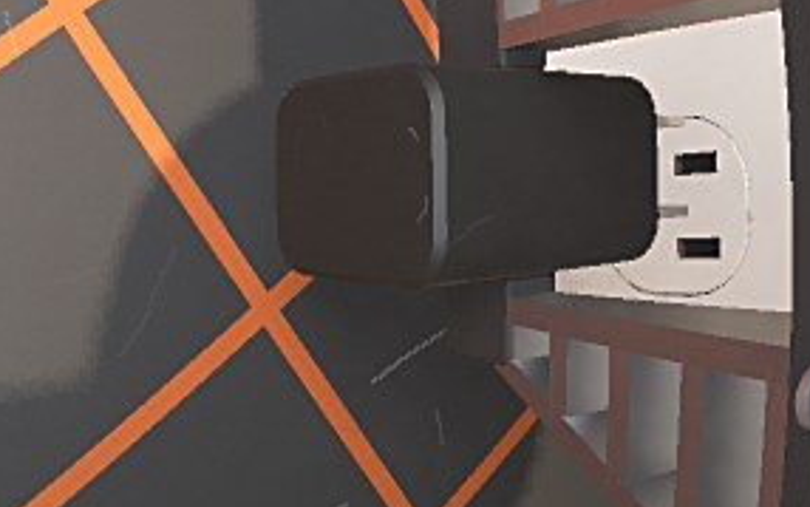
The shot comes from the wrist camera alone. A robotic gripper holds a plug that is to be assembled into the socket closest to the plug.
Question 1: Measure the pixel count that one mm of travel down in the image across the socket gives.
6.5
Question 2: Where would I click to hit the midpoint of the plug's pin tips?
(643, 167)
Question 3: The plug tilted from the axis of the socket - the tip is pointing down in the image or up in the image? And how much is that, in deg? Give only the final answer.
1° down
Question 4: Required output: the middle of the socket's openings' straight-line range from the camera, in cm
16.2 cm
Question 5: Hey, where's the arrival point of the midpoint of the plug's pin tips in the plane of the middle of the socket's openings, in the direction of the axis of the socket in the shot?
(671, 165)
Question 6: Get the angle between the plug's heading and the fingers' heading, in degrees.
81
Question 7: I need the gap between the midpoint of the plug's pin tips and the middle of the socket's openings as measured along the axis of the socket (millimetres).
7
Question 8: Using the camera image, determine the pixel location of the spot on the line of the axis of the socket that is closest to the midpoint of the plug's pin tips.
(642, 210)
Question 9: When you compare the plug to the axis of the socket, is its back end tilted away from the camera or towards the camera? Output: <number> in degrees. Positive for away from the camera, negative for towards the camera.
-1
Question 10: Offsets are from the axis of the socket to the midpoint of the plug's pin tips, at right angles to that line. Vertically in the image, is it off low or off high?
High
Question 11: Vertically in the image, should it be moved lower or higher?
Lower
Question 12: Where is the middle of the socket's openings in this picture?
(670, 207)
